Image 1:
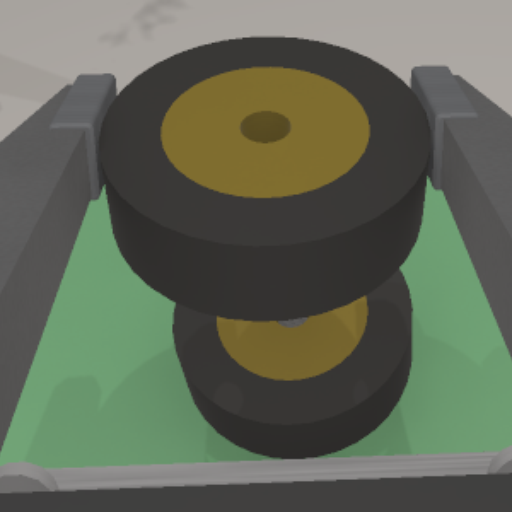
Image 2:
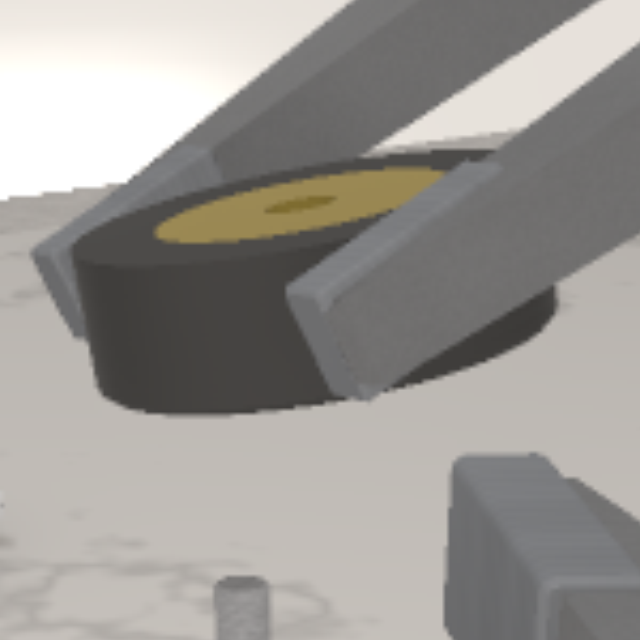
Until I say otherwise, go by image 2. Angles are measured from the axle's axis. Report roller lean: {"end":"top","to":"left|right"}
{"end":"top","to":"left"}

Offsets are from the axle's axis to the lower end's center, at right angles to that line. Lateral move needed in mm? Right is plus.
-10 mm

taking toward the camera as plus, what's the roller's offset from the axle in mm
-6 mm

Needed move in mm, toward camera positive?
6 mm

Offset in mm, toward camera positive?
-6 mm
